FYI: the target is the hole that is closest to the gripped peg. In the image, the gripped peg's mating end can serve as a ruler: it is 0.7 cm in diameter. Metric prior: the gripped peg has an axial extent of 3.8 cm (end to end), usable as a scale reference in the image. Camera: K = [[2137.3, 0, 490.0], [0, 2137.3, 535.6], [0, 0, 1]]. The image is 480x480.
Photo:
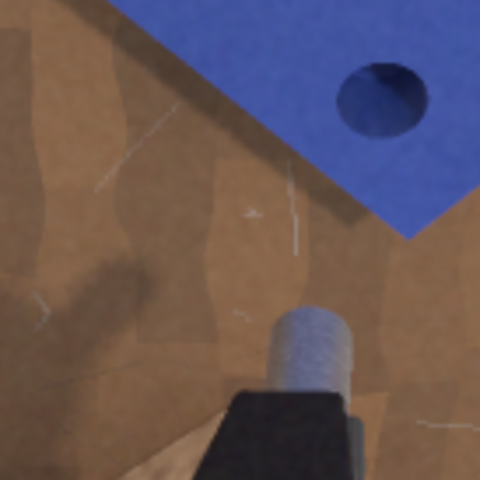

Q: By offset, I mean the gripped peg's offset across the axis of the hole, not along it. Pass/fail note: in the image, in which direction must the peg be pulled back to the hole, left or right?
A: Right
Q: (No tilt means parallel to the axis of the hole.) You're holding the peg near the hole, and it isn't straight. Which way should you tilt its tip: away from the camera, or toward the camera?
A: toward
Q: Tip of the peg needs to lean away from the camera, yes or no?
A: No
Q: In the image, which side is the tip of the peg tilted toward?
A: Right
